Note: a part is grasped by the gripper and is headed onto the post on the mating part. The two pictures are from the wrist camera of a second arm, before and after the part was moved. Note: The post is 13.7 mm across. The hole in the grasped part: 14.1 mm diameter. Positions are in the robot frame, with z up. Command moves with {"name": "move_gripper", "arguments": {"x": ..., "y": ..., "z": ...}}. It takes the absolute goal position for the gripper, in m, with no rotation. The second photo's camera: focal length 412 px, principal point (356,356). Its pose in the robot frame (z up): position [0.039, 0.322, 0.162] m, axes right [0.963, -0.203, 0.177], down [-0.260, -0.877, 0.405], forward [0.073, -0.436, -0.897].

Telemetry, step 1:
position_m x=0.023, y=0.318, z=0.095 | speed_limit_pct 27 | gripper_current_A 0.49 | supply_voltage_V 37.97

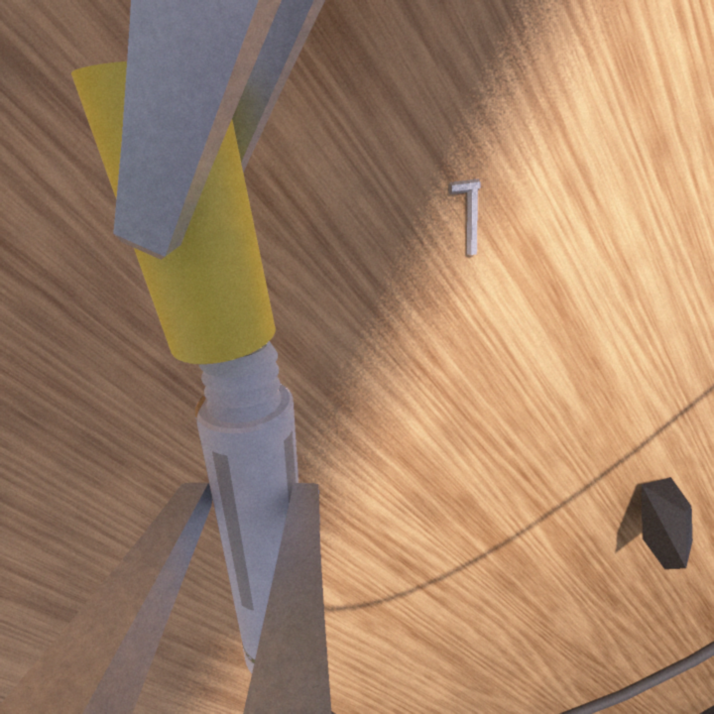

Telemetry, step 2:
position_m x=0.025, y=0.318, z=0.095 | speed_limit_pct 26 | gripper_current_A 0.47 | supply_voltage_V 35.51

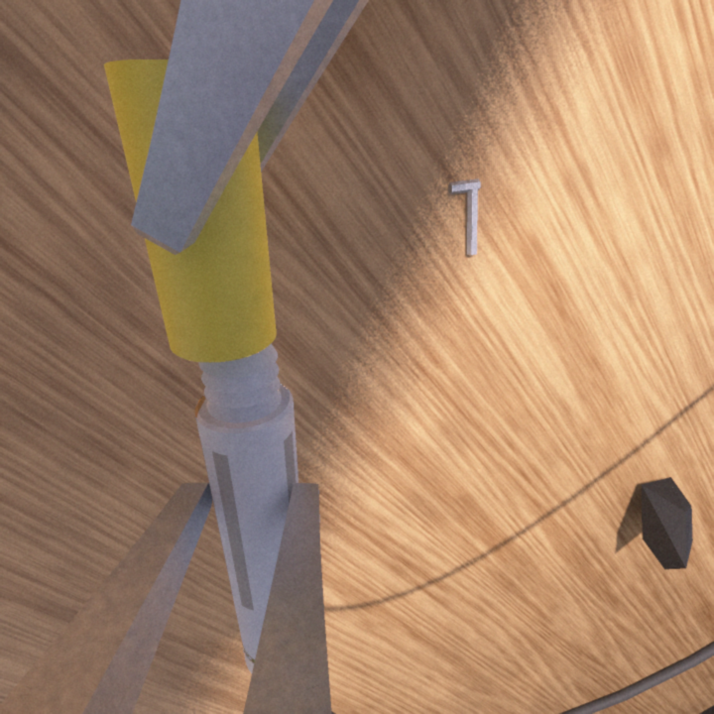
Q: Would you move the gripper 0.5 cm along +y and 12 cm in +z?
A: {"name": "move_gripper", "arguments": {"x": 0.025, "y": 0.323, "z": 0.215}}
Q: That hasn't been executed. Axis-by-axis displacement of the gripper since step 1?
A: x=0.002, y=0.000, z=0.000
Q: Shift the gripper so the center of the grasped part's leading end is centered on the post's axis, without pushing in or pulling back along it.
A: {"name": "move_gripper", "arguments": {"x": 0.027, "y": 0.318, "z": 0.093}}
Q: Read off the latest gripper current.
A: 0.47 A
